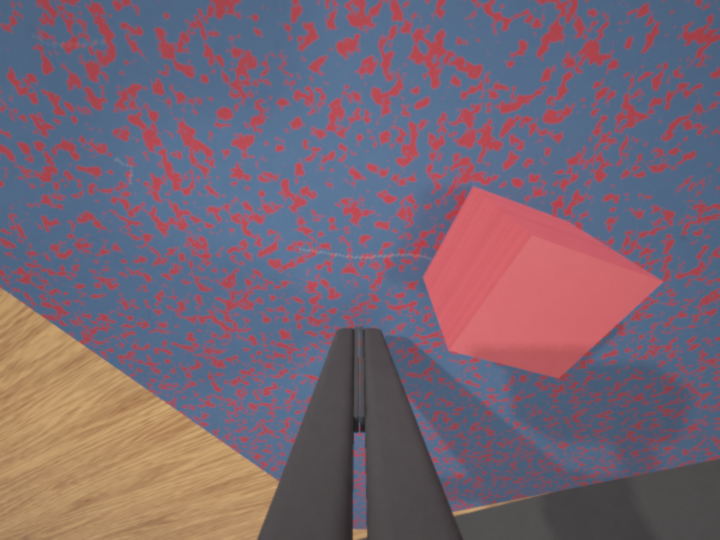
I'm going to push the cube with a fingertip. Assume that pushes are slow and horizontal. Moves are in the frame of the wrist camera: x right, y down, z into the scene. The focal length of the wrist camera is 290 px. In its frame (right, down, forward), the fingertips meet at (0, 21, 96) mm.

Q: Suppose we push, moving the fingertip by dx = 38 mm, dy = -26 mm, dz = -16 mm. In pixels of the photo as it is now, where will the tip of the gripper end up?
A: (495, 251)

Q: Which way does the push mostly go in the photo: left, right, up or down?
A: right

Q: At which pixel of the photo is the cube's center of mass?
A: (514, 278)

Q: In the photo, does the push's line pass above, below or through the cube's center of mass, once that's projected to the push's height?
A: Above it

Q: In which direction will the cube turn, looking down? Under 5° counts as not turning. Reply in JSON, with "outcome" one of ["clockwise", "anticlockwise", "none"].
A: {"outcome": "clockwise"}

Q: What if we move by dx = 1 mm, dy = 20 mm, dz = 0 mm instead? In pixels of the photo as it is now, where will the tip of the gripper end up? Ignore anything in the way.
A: (360, 393)
